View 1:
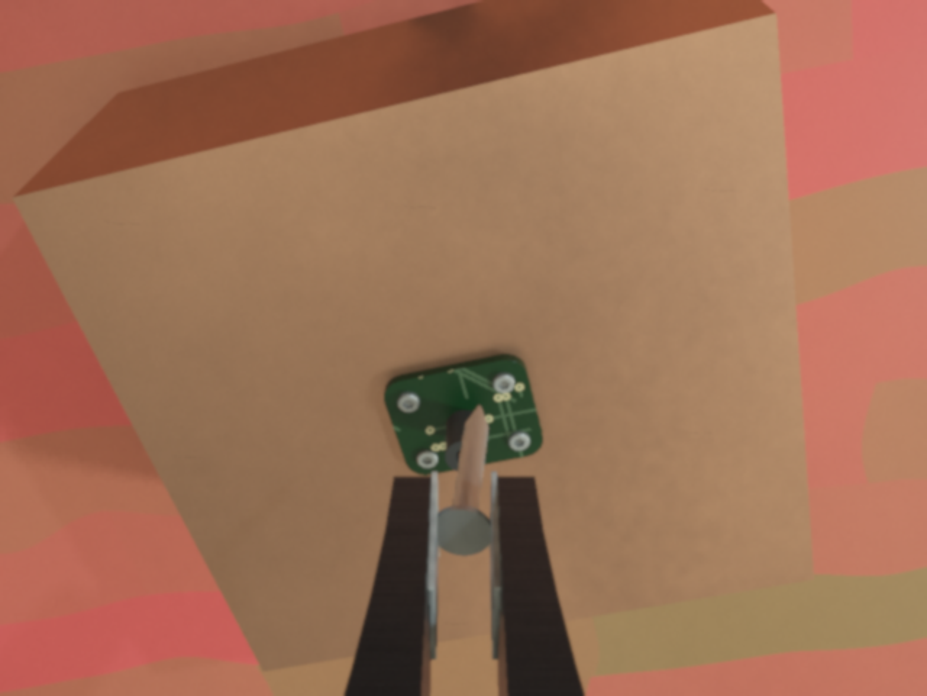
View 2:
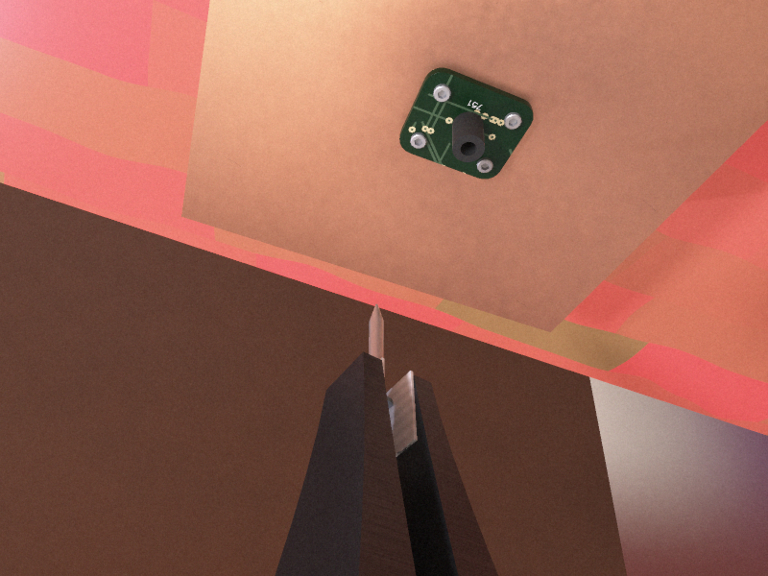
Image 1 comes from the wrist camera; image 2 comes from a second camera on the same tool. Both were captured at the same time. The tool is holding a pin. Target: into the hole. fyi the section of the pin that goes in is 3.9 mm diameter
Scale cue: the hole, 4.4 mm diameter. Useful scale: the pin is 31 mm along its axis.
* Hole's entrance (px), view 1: (465, 457)
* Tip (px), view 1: (479, 406)
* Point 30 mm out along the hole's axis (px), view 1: (465, 554)
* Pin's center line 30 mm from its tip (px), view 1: (462, 528)
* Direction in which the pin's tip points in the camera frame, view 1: [0.09, -0.53, 0.84]
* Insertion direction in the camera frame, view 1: [0.00, -0.53, 0.85]
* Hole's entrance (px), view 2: (468, 148)
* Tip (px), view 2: (376, 304)
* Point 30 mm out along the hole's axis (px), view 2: (470, 221)
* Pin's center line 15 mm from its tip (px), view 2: (376, 350)
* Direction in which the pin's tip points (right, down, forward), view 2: [0.01, -0.78, 0.62]
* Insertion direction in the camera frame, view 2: [0.09, -0.75, 0.66]
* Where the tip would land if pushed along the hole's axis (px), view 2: (385, 224)
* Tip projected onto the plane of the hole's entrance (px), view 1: (477, 310)

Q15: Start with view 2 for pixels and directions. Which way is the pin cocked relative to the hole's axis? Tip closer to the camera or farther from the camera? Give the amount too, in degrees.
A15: Closer, 3 degrees

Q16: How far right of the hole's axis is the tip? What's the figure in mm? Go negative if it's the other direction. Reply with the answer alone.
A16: -22.9

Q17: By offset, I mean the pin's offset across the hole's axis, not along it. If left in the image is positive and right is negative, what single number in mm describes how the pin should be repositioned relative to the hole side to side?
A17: -22.9 mm

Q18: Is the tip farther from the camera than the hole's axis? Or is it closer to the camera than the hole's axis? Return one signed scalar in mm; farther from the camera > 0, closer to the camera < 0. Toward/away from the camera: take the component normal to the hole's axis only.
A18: +28.8

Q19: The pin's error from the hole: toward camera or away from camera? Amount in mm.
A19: Away from camera, 28.8 mm.

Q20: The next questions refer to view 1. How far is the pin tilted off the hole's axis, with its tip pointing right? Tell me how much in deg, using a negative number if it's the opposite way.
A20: +5

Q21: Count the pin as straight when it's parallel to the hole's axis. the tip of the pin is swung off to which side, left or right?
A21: right

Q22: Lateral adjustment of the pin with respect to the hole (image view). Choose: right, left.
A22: Left

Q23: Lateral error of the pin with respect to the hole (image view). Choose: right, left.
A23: Right
